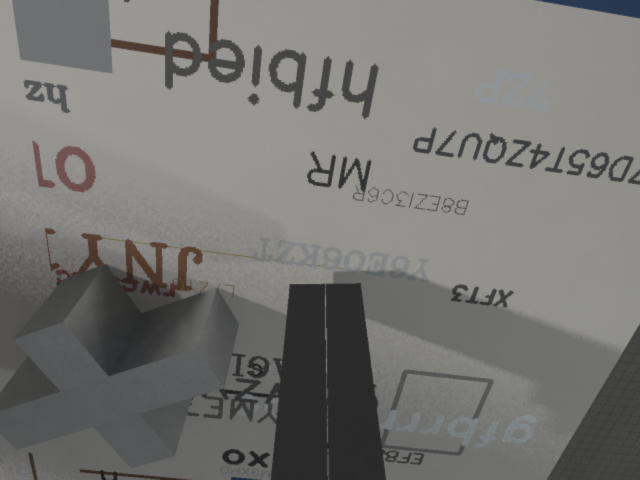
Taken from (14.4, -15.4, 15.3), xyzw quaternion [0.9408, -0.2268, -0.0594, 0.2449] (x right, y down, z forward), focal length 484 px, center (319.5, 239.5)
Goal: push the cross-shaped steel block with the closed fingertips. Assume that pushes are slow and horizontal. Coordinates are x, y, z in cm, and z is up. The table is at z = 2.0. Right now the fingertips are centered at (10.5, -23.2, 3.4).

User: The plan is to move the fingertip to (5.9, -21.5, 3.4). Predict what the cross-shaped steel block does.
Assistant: It slides, and turns counterclockwise by about 15° (seen from above).

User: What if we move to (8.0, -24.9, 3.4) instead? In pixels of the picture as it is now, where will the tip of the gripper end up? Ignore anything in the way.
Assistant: (280, 364)

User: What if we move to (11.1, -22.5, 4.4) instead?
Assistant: (333, 295)

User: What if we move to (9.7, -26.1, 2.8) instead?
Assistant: (341, 360)

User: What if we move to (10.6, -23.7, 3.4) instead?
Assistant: (333, 309)
